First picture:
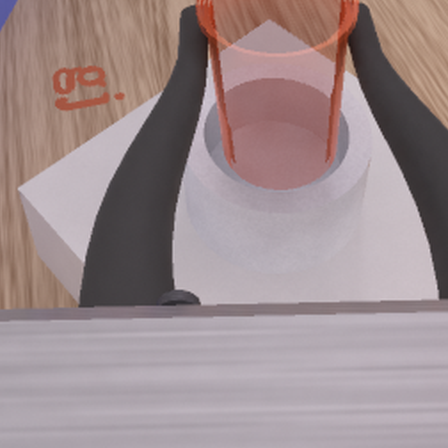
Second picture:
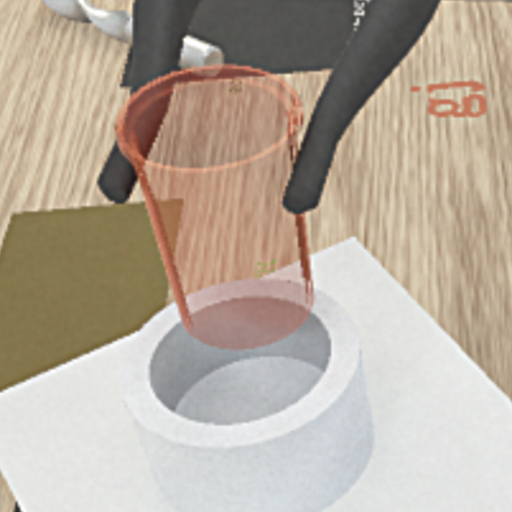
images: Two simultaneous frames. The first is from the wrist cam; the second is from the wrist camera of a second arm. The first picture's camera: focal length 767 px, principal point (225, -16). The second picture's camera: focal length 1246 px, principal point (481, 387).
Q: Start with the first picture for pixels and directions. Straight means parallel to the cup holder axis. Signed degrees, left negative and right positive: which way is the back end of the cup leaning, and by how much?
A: -3°
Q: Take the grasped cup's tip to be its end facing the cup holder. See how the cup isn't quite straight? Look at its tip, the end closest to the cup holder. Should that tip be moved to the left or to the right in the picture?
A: Left
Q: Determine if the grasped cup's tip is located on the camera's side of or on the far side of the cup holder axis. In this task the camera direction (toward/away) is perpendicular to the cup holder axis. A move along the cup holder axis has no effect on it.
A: camera's side
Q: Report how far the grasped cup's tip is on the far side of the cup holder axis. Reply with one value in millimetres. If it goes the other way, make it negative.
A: -9
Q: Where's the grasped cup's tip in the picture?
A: (279, 142)
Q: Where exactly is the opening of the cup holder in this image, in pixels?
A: (276, 130)
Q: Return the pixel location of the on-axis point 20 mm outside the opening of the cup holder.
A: (278, 76)
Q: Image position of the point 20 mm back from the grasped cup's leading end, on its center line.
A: (278, 84)
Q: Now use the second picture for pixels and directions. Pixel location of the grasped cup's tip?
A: (247, 302)
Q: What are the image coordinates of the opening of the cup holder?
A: (240, 357)
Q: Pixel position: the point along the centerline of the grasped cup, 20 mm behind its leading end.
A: (231, 225)
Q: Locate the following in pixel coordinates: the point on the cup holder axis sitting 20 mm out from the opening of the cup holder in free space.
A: (219, 282)
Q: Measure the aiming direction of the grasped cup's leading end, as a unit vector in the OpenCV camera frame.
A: [0.01, 0.69, 0.73]
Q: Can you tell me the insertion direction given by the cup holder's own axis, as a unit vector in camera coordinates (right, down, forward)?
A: [0.06, 0.69, 0.72]
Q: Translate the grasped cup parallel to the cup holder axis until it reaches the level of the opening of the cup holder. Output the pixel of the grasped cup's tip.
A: (253, 326)
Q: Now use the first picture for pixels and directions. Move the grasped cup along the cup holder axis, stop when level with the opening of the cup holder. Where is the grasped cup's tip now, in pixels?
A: (278, 159)
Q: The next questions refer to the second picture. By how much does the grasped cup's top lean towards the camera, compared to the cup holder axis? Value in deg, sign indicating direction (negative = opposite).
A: 1
